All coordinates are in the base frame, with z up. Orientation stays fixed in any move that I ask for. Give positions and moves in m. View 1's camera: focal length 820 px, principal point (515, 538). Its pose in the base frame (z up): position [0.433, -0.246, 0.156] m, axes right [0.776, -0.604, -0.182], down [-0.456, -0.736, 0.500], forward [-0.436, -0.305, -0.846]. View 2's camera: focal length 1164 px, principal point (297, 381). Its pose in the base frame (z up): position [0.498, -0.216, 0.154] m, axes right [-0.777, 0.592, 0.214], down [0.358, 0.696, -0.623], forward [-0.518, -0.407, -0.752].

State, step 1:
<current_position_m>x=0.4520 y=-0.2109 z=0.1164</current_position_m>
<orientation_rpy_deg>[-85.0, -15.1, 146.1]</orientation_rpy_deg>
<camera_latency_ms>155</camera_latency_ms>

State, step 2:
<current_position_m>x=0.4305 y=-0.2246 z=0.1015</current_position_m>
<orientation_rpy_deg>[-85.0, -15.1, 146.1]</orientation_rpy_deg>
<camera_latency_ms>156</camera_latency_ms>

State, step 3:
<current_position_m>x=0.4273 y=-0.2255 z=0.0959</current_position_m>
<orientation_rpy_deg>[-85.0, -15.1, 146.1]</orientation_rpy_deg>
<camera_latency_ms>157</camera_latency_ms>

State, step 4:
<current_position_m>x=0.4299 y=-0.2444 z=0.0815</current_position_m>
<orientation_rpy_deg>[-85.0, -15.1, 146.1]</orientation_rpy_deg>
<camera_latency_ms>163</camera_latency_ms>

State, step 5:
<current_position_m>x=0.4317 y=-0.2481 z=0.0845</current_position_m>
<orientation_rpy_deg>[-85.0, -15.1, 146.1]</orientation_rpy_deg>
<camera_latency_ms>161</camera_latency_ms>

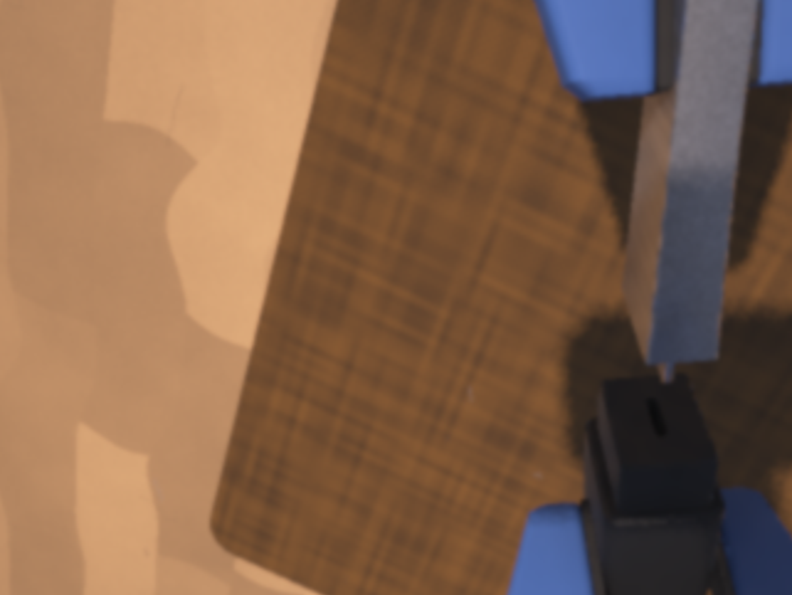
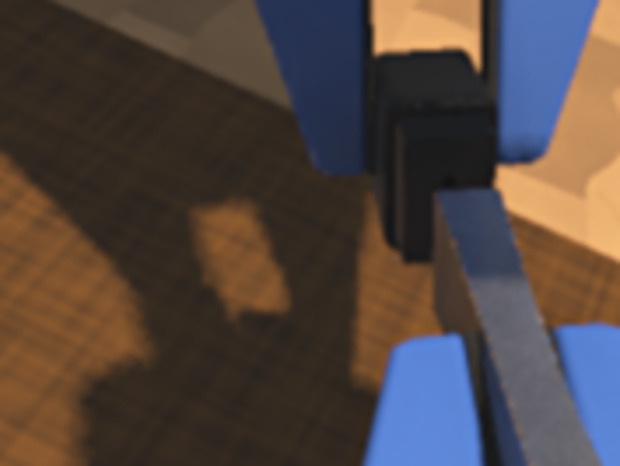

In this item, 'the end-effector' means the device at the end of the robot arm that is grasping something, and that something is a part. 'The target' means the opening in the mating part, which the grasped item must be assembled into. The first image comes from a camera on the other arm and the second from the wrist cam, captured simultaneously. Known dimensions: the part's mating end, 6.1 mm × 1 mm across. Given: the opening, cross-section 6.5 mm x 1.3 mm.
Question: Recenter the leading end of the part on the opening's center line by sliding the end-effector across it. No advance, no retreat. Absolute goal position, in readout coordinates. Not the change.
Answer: x=0.4317 y=-0.2481 z=0.0844
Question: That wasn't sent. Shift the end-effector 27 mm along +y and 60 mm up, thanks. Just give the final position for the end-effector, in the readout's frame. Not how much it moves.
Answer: x=0.4317 y=-0.2211 z=0.1445
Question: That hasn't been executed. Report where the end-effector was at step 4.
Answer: x=0.4299 y=-0.2444 z=0.0815
